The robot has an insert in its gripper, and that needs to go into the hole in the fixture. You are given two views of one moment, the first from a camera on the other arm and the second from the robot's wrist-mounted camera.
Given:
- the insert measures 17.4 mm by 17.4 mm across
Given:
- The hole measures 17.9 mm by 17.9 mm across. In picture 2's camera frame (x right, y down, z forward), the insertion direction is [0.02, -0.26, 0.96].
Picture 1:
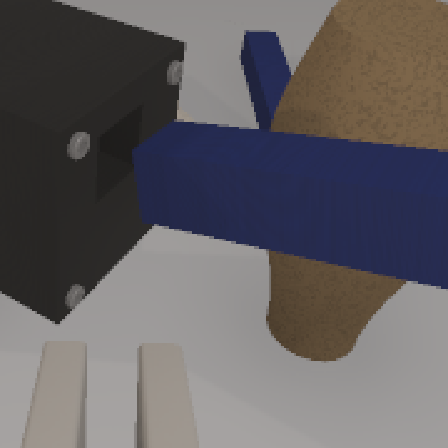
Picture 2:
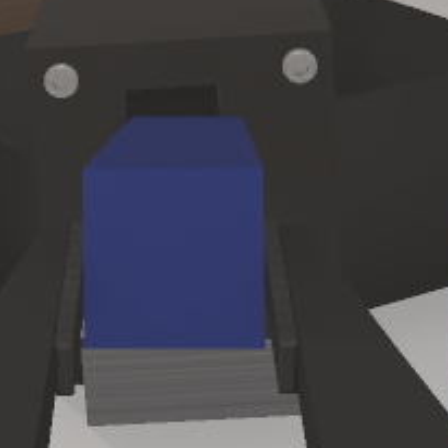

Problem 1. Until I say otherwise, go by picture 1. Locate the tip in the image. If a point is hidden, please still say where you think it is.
(158, 170)
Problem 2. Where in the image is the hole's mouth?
(119, 153)
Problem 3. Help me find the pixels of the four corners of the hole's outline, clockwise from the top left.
(98, 137), (142, 102), (137, 166), (95, 204)
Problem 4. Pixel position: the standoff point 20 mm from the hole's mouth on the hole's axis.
(197, 186)
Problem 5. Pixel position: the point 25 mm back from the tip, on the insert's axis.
(262, 187)
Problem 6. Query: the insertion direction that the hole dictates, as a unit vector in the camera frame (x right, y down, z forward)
[-0.83, -0.36, 0.43]
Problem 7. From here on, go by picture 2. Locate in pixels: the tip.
(187, 170)
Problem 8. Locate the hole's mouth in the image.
(169, 139)
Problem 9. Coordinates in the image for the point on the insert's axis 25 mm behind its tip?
(184, 185)
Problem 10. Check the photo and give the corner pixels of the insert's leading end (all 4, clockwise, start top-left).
(132, 116), (241, 116), (242, 225), (133, 225)
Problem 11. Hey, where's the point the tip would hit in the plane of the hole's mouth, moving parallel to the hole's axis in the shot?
(186, 152)
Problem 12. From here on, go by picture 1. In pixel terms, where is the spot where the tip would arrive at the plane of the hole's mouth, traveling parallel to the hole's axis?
(124, 156)
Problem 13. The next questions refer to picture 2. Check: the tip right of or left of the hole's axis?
right
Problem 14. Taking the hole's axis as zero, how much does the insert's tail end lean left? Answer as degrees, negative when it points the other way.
1
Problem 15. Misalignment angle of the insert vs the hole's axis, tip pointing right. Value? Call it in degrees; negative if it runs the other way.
1
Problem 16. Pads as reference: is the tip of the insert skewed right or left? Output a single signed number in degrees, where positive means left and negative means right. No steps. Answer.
-1
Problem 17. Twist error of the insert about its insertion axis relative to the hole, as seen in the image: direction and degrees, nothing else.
clockwise 3°
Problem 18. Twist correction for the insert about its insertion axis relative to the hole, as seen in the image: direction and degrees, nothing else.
counterclockwise 3°
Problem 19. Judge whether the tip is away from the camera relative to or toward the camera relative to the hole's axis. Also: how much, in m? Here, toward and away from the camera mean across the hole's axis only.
0.0023 m away
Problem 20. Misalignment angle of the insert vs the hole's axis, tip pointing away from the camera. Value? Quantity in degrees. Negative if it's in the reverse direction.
15
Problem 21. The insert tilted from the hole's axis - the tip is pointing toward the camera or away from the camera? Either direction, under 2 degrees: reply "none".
away
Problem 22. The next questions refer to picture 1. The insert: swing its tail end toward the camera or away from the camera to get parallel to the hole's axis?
away
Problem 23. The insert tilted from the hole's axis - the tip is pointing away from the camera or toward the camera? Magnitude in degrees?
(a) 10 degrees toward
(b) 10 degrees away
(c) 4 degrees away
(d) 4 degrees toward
b
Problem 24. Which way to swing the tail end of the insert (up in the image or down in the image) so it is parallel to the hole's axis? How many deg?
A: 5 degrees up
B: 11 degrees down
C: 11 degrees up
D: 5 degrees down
B
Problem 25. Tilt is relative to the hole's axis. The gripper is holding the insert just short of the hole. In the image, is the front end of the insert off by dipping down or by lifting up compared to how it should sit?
down
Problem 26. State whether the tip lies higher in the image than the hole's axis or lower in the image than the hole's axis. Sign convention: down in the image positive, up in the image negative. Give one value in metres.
0.0002
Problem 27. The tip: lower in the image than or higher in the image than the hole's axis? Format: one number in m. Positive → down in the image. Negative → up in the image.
0.0002
